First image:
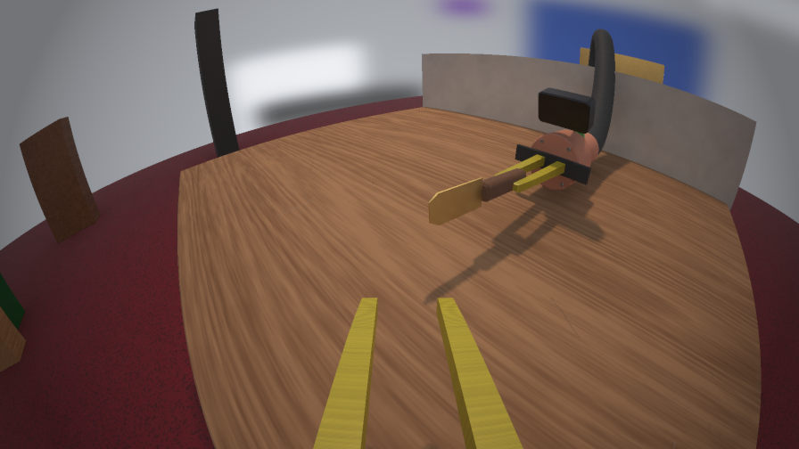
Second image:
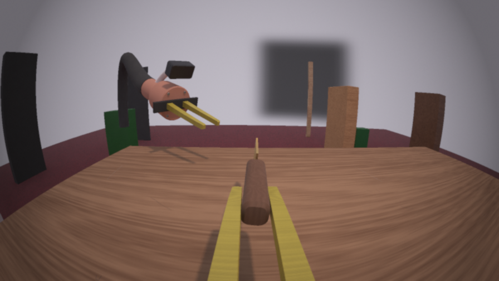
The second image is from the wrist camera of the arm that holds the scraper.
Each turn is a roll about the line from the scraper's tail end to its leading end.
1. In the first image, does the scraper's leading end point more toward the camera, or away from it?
toward
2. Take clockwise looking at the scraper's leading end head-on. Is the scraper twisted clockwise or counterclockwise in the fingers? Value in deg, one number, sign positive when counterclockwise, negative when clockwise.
6
